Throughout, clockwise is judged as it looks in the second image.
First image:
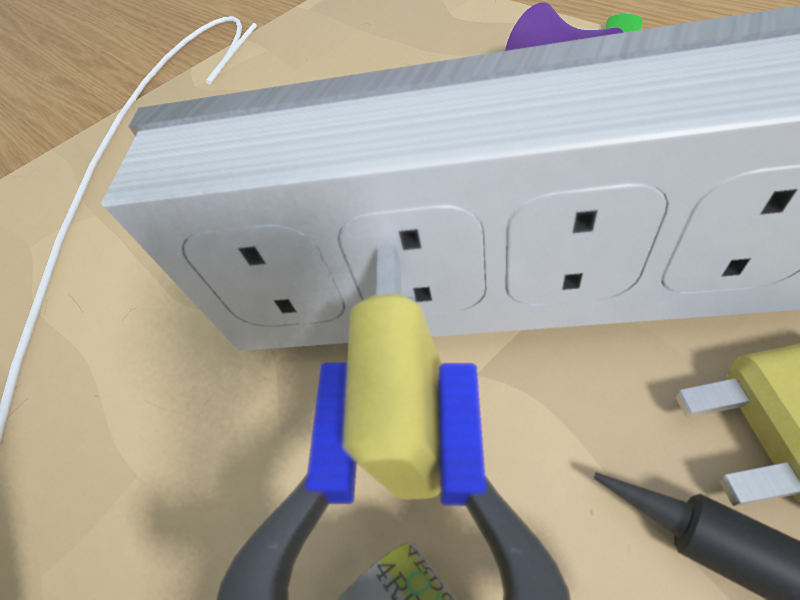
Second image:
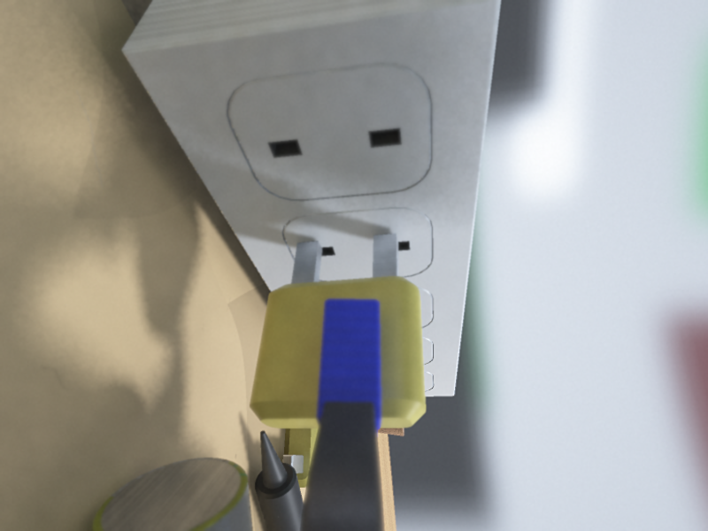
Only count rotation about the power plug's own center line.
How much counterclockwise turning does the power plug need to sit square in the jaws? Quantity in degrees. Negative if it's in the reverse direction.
-11
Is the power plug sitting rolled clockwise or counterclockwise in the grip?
counterclockwise
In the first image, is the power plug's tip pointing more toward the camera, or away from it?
away
